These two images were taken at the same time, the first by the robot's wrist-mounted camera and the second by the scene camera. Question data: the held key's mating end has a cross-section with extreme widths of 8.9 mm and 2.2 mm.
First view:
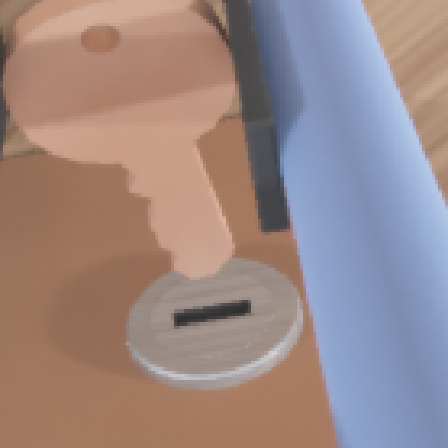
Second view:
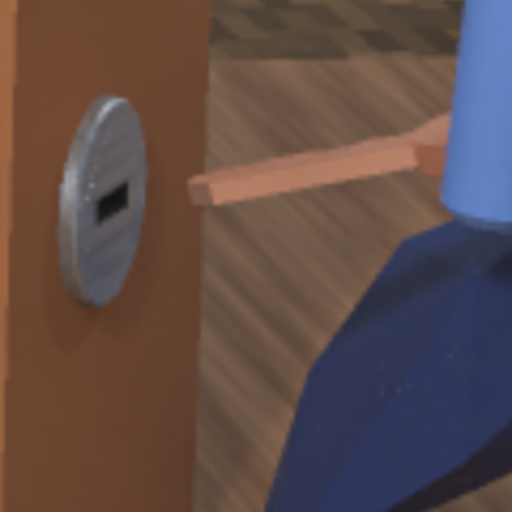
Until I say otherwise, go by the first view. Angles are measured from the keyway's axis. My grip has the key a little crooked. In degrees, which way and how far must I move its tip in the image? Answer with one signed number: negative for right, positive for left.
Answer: 7°
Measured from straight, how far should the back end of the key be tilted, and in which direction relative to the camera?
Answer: 16°, away from the camera
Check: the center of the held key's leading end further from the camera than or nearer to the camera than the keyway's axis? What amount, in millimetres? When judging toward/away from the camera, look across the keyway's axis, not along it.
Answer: 2.5 mm nearer
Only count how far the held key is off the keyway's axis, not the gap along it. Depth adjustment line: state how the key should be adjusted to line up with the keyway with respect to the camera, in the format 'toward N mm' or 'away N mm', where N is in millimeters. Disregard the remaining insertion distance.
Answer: away 2.5 mm
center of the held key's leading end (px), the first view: (202, 269)
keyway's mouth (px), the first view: (212, 313)
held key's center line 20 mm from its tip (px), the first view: (156, 161)
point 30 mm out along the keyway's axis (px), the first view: (165, 98)
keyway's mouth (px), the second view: (111, 203)
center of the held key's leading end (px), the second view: (192, 190)
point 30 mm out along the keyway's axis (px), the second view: (408, 241)
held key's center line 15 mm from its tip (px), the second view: (340, 162)
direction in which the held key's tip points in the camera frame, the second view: [-0.86, 0.21, 0.47]
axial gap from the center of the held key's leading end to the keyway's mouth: 8.3 mm
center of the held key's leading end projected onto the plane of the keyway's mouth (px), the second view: (112, 180)
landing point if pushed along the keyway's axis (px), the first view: (214, 326)
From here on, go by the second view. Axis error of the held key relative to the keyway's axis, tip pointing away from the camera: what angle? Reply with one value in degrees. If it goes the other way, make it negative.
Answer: -1
